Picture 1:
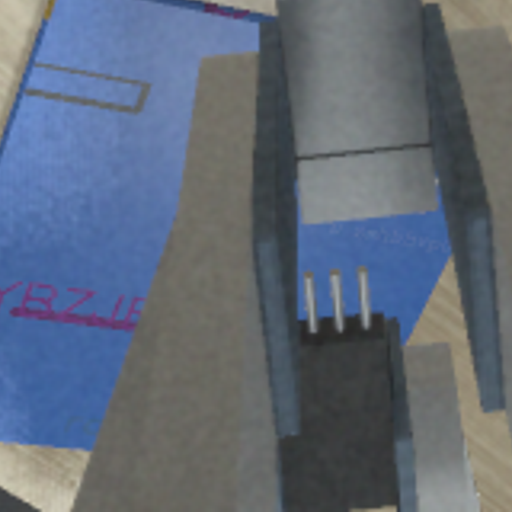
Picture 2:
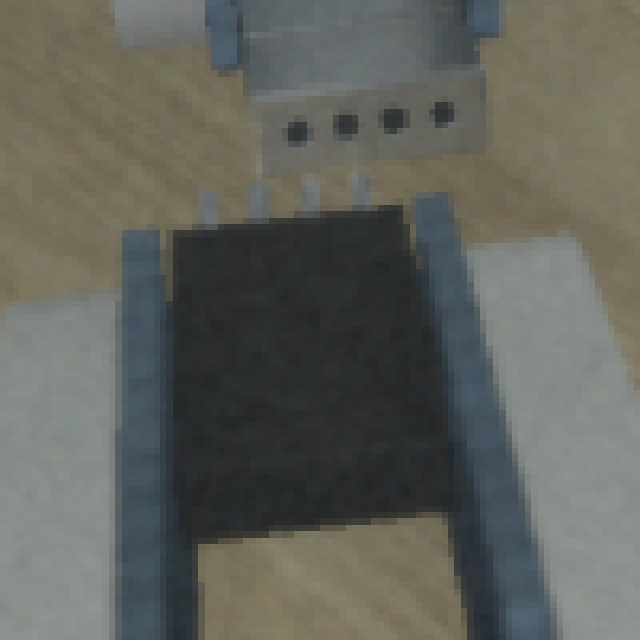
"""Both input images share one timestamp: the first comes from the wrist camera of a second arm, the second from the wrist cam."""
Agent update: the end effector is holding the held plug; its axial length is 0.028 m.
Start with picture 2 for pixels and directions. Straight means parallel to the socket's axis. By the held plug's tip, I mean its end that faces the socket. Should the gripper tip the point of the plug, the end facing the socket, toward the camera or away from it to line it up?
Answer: Toward the camera

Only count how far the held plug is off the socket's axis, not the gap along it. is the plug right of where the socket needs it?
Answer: no

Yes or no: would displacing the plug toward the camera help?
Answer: No

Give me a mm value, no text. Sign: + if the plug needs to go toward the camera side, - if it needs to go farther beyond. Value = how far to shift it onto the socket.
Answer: -1.0
